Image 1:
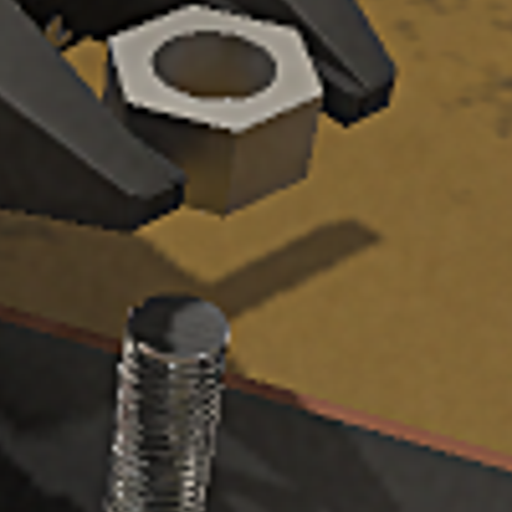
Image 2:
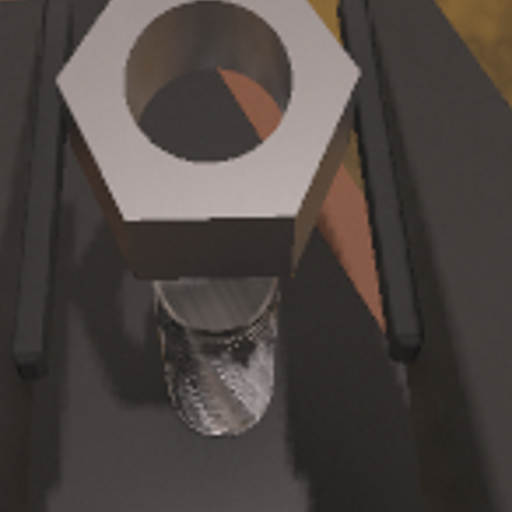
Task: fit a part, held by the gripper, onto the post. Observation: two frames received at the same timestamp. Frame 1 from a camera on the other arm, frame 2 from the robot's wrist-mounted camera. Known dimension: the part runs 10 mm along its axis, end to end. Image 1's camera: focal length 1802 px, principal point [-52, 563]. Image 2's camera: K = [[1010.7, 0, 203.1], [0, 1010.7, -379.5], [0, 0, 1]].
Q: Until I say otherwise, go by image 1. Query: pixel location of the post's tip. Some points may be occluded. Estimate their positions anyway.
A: [178, 324]

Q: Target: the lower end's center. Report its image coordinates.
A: [202, 152]

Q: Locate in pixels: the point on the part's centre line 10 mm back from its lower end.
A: [214, 67]

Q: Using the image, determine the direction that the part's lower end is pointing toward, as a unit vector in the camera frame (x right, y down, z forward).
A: [-0.01, 0.67, 0.74]

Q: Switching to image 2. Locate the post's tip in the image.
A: [215, 262]

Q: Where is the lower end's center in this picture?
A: [211, 143]

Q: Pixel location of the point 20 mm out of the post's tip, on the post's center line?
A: [211, 161]

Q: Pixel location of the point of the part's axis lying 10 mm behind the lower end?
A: [208, 77]

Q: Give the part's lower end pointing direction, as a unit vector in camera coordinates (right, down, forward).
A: [0.03, 0.79, 0.61]

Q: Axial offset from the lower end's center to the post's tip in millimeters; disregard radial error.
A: 23.0 mm

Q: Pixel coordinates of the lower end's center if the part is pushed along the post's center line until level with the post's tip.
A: [215, 262]

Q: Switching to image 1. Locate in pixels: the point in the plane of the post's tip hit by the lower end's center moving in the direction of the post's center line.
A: [178, 325]
